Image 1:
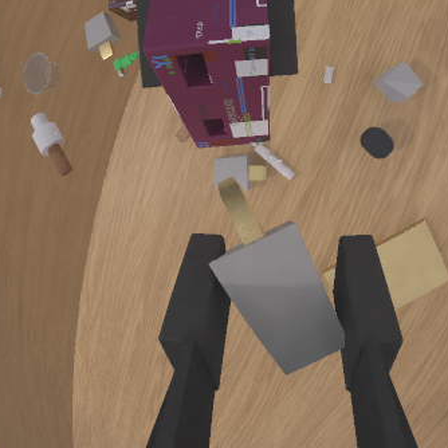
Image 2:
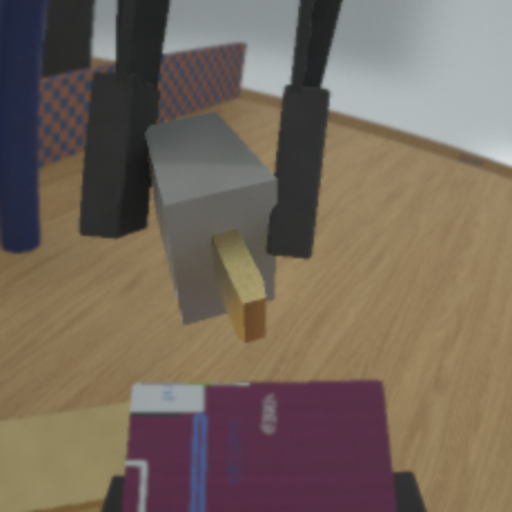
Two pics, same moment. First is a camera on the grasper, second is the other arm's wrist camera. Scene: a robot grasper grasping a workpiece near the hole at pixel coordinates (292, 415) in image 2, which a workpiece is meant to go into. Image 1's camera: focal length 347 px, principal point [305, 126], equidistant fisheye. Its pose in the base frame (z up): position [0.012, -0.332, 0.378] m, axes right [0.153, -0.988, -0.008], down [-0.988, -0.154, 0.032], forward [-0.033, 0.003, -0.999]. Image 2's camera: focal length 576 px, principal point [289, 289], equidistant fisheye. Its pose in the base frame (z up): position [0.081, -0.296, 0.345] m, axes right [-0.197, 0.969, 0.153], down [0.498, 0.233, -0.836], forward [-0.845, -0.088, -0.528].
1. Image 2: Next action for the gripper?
Tilt the workpiece's back end 20 deg to the right and 7 deg nearer to the camera, pivoting on its tip. Turn it 2 deg clockwise, as seen from its back end. Shift the workpiece 6.1 mm to the right and 18.2 mm nearer to the camera. Then push it straight in.
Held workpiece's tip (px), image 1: [227, 181]
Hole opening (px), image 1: [194, 72]
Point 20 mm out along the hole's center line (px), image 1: [194, 139]
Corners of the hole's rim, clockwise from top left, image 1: [175, 57], [202, 54], [211, 86], [188, 88]
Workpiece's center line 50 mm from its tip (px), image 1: [304, 328]
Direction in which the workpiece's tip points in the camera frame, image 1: [-0.45, -0.87, 0.18]
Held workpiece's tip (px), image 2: [255, 321]
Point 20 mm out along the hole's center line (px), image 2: [288, 302]
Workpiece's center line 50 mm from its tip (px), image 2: [189, 178]
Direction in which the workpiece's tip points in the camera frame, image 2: [0.38, 0.70, -0.60]
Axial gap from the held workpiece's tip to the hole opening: 27.2 mm
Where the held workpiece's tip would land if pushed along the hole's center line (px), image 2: [255, 452]
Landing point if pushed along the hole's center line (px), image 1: [223, 100]

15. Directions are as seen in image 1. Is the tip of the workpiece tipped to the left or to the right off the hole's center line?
Left
